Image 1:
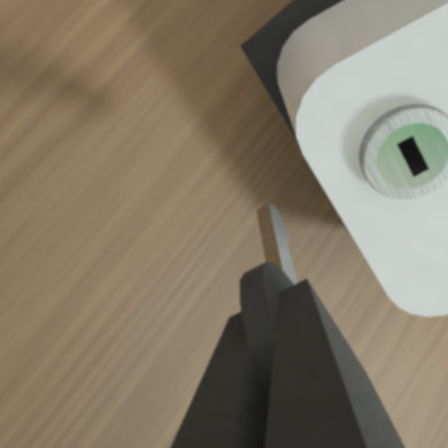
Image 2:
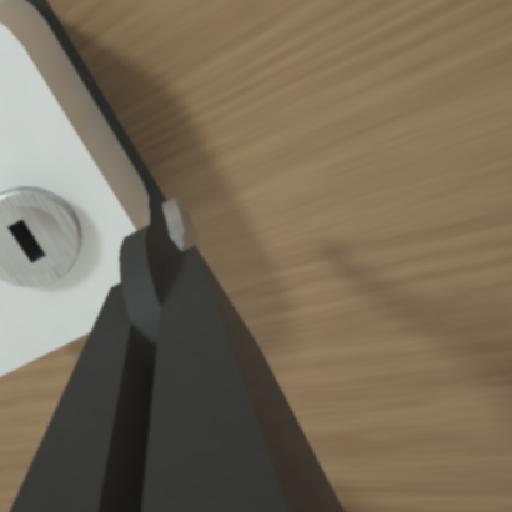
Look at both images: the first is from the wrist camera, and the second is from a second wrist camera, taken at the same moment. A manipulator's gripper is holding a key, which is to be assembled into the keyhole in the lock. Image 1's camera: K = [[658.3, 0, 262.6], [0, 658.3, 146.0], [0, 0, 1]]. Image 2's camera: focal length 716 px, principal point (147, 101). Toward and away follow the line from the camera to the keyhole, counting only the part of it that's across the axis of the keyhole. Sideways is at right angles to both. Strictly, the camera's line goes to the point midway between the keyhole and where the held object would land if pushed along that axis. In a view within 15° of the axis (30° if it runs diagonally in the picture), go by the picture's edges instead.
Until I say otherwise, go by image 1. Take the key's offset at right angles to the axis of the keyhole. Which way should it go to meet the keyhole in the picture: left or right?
Right
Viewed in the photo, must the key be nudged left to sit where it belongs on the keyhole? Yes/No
No
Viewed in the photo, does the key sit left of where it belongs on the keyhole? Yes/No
Yes
